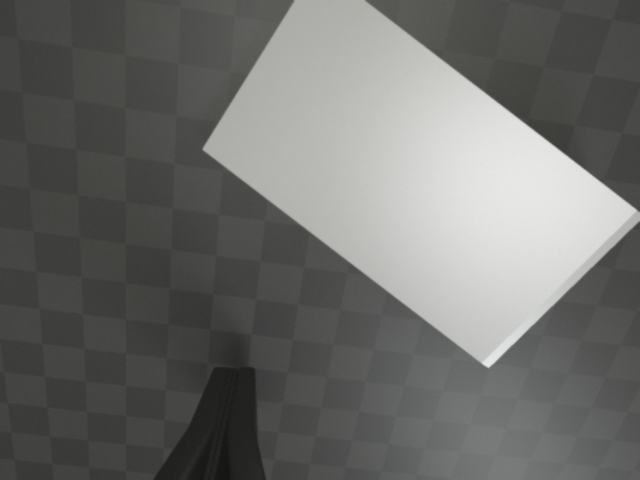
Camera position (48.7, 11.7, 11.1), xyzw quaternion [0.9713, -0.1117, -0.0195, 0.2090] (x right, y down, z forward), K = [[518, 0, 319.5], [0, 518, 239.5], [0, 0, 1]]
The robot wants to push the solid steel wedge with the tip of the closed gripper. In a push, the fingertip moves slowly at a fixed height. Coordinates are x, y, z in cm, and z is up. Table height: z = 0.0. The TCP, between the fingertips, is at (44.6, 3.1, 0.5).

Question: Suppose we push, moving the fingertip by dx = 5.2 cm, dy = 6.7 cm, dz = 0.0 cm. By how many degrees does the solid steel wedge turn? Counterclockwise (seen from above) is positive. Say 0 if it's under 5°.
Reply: -51
